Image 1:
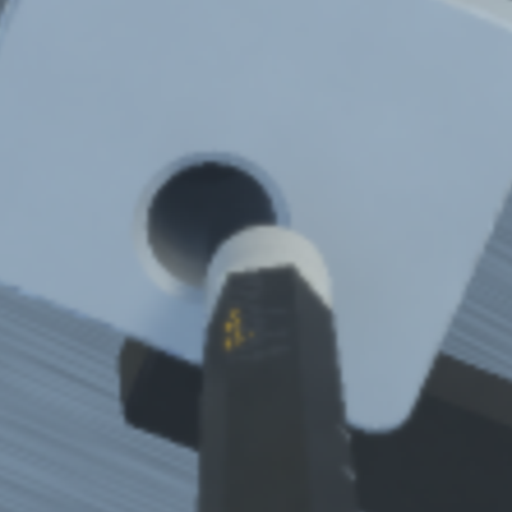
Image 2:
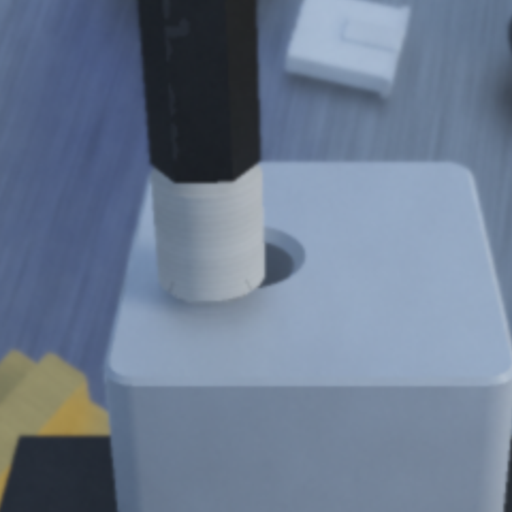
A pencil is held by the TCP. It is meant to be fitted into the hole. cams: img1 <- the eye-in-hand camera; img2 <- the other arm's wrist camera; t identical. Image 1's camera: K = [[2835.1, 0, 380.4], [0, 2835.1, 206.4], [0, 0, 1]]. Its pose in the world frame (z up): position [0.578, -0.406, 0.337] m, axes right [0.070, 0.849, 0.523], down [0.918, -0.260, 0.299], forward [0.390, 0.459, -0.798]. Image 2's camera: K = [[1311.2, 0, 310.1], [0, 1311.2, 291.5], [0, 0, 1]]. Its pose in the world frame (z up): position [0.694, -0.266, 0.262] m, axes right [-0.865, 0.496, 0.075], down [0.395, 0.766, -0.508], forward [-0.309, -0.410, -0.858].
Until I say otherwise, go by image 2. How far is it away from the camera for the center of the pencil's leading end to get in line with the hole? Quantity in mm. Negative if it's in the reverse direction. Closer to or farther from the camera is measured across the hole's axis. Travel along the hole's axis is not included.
5
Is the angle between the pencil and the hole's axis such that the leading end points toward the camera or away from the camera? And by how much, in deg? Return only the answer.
Toward, 1 degree
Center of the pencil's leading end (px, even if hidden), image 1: (267, 283)
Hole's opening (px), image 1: (211, 229)
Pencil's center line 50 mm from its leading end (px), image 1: (275, 491)
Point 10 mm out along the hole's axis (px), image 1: (214, 260)
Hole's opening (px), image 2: (240, 255)
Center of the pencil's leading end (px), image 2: (212, 284)
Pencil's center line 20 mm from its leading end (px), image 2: (200, 65)
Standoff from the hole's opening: 0 mm
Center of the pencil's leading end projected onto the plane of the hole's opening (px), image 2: (212, 286)
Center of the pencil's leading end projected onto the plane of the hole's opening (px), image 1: (267, 282)
